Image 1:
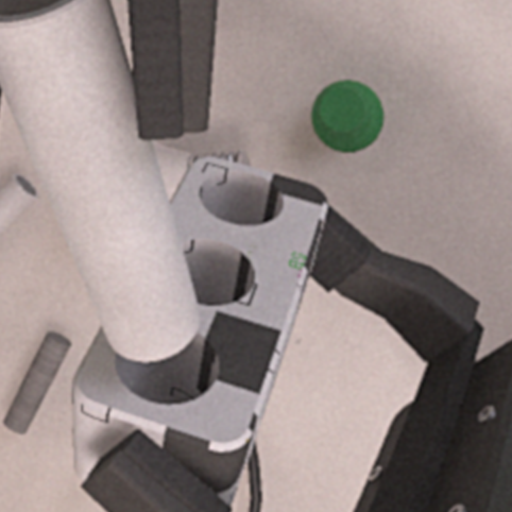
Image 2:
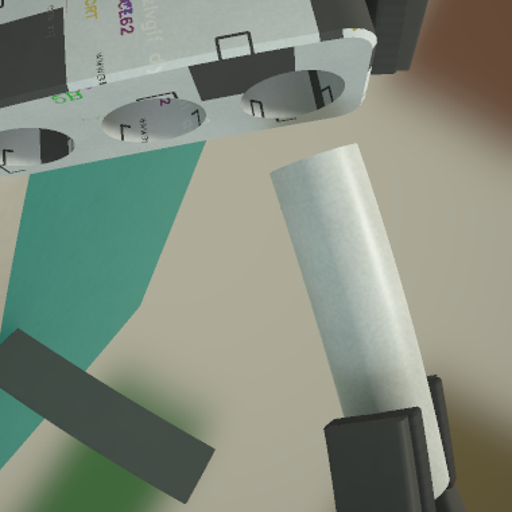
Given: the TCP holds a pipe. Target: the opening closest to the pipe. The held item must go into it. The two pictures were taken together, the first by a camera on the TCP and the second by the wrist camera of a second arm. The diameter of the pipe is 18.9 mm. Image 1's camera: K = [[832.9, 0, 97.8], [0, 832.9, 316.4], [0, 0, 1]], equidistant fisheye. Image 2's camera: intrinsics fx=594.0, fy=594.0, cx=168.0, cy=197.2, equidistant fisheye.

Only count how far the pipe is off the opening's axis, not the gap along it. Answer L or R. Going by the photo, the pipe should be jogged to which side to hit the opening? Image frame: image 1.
R
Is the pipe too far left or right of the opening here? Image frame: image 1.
left
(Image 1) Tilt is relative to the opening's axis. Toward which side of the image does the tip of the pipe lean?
Right
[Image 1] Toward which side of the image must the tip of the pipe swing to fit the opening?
Left
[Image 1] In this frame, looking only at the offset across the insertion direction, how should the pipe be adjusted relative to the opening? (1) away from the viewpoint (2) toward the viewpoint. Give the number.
1
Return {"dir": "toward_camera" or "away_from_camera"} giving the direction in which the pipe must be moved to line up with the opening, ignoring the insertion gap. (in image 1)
{"dir": "away_from_camera"}
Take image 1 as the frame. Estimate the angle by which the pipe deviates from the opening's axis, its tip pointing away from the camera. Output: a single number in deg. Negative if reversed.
5
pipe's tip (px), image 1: (152, 321)
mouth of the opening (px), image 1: (167, 362)
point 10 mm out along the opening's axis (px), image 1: (170, 330)
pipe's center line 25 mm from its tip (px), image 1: (122, 235)
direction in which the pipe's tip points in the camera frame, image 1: [0.26, 0.61, 0.75]
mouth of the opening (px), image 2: (292, 95)
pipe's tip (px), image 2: (313, 159)
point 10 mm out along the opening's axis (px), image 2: (302, 140)
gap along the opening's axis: 13.0 mm
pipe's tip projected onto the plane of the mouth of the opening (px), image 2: (301, 101)
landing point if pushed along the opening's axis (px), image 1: (148, 363)
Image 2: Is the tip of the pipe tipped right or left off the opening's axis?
left
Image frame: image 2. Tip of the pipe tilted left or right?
Left
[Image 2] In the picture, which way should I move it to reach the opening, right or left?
left
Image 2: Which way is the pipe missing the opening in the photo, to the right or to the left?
It's missing it to the right.
